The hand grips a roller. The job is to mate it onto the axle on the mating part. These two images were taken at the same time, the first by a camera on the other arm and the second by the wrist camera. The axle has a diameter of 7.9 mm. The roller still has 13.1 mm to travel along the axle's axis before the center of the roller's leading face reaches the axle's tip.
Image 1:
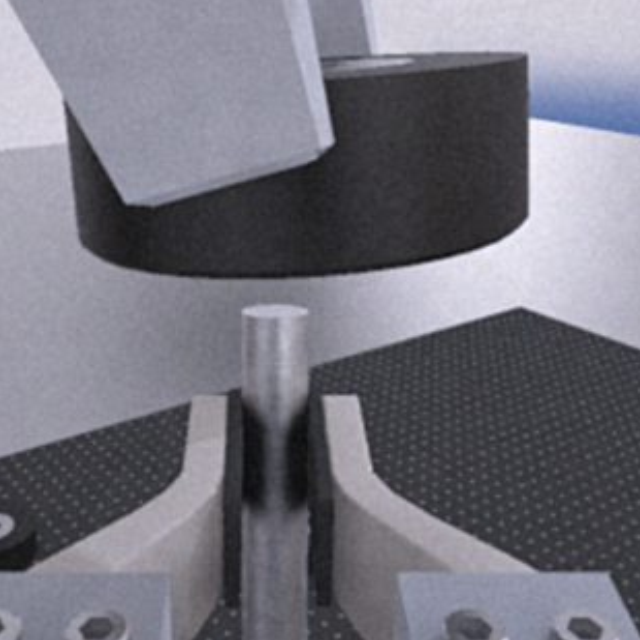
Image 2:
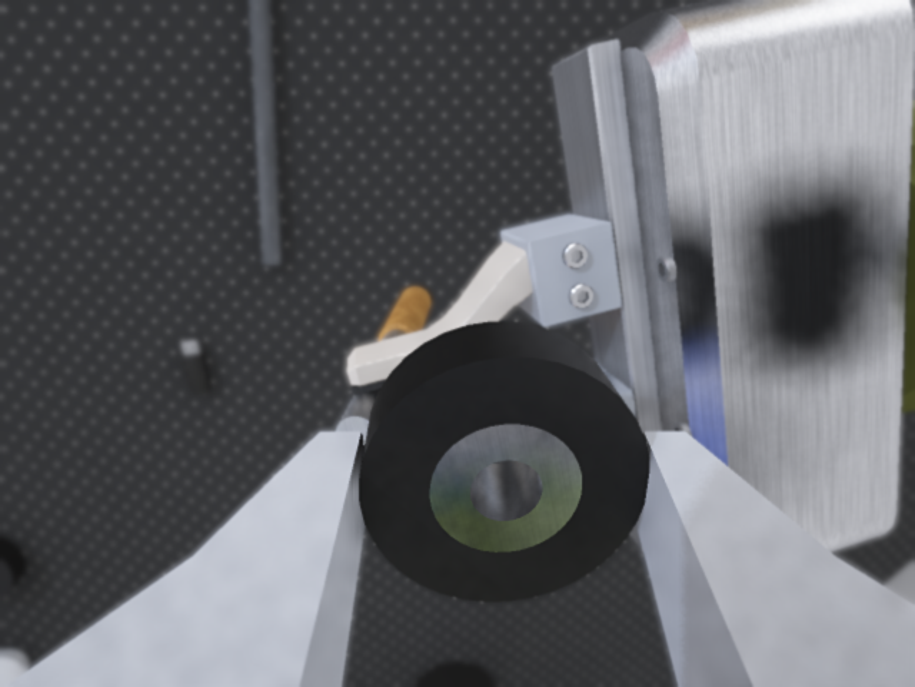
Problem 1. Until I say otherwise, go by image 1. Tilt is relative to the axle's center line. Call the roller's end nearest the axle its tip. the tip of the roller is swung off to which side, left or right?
right

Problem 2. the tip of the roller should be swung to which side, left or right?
left

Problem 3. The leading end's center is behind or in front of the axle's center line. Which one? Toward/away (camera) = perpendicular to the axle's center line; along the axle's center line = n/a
In front

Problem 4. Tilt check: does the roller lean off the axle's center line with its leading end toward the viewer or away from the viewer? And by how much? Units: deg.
Away, 5°
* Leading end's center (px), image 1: (301, 224)
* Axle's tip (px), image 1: (275, 311)
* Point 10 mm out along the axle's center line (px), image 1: (275, 226)
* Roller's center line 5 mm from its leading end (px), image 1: (298, 169)
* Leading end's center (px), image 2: (494, 437)
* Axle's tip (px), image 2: (356, 435)
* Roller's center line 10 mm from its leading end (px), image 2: (502, 474)
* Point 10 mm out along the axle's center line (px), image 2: (343, 464)
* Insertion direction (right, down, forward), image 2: [0.04, -0.33, 0.94]
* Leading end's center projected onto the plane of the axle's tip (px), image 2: (493, 401)
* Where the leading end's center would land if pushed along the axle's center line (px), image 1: (301, 367)
